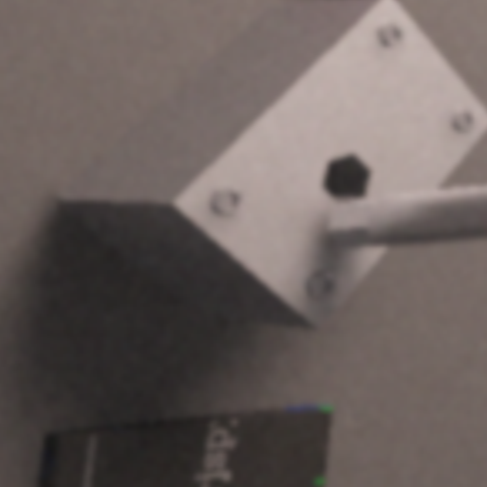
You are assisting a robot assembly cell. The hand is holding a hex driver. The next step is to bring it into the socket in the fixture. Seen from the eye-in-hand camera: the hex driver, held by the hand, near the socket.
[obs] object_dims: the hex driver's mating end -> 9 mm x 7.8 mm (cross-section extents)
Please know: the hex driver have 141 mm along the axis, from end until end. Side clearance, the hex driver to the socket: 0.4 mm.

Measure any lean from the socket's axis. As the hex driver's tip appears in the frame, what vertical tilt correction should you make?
Tip tilted up
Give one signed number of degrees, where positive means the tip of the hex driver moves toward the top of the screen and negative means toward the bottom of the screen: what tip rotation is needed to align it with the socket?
5
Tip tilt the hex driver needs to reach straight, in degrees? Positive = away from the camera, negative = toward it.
+5°
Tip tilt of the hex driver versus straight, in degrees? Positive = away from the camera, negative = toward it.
-5°
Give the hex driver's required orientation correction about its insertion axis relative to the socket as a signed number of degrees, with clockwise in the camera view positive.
-9°
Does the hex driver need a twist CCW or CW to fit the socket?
It needs a 9° twist CCW.
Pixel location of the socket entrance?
(347, 179)
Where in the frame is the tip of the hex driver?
(348, 225)
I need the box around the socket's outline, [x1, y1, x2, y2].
[322, 153, 370, 205]
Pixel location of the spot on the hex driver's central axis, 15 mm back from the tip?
(410, 219)
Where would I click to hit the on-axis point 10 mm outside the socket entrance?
(383, 180)
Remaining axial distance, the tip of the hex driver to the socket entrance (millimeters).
2 mm
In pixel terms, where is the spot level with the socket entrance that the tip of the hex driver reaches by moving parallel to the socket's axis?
(341, 224)
